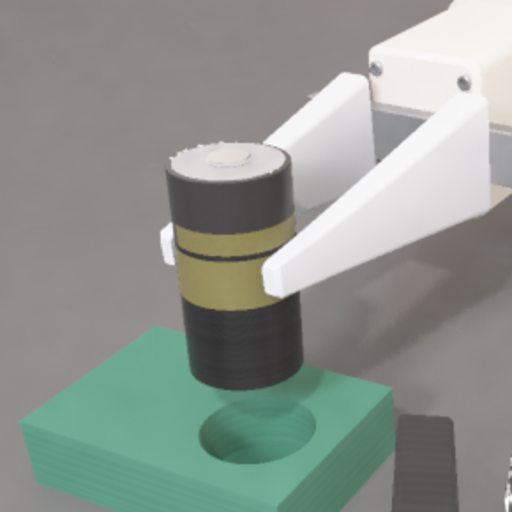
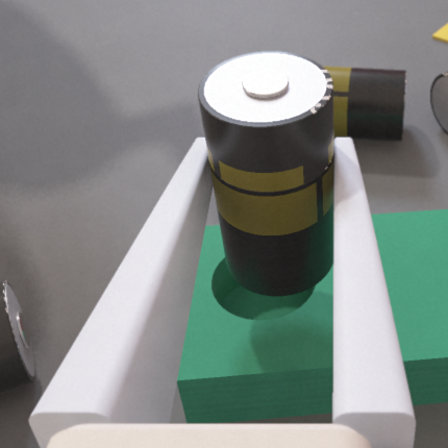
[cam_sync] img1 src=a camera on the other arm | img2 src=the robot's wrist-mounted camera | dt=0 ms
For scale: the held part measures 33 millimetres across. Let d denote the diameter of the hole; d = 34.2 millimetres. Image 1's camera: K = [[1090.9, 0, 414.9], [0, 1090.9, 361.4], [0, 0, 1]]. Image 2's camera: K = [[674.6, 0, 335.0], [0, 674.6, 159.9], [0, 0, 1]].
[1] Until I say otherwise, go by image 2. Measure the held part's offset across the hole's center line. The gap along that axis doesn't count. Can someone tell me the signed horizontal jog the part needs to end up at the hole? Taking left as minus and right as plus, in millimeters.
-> -5.8 mm
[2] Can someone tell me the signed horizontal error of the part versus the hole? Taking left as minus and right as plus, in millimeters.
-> +5.8 mm
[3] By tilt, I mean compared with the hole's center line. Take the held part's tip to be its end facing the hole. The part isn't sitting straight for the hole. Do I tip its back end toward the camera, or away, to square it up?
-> Away
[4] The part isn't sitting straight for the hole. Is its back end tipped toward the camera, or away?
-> Toward
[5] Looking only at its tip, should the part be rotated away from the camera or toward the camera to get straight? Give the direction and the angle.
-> Toward the camera, 3°
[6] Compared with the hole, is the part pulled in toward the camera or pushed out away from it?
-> Pulled in
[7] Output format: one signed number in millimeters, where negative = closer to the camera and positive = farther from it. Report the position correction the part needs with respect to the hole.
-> 7.0
